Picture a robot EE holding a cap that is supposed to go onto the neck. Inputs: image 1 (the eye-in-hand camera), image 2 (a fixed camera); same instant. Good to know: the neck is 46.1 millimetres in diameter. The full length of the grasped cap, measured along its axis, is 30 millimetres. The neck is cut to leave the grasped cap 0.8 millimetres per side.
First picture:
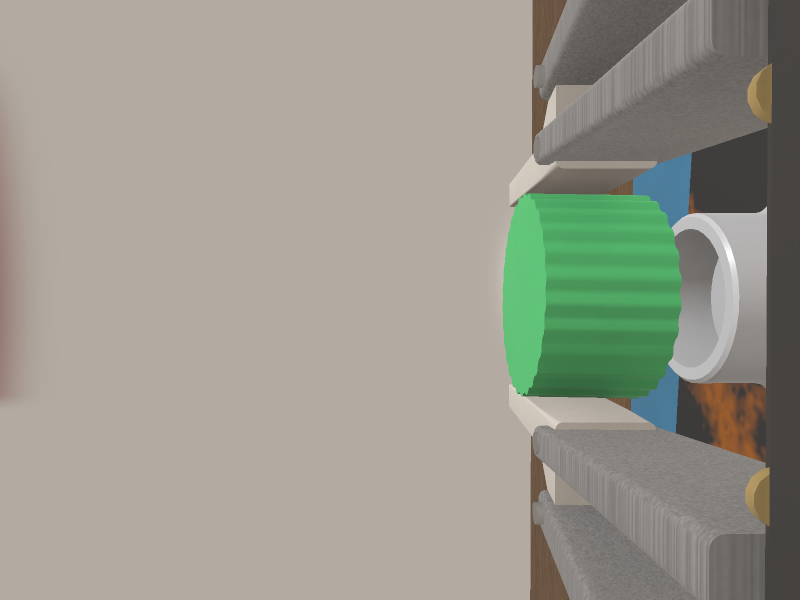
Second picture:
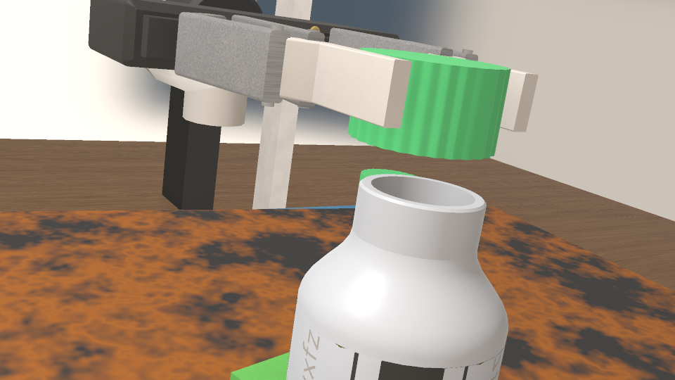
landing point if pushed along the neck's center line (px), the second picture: (412, 186)
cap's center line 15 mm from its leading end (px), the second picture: (427, 100)
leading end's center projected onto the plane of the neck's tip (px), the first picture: (696, 296)
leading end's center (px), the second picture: (420, 141)
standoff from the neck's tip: 16.7 mm
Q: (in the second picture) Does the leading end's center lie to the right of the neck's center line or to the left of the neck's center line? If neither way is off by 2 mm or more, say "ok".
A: left
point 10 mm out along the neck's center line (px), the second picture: (427, 163)
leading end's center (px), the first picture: (633, 296)
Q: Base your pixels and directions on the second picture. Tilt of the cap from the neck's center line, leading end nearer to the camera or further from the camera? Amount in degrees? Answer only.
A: 1 deg further
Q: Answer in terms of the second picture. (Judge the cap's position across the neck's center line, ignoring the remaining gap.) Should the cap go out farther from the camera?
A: No
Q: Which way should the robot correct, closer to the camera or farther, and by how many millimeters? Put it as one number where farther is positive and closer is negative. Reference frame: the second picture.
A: -3.4 mm
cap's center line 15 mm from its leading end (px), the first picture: (576, 295)
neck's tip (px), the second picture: (422, 190)
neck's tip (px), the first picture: (686, 298)
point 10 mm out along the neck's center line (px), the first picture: (650, 298)
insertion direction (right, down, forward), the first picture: [1.00, 0.00, 0.01]
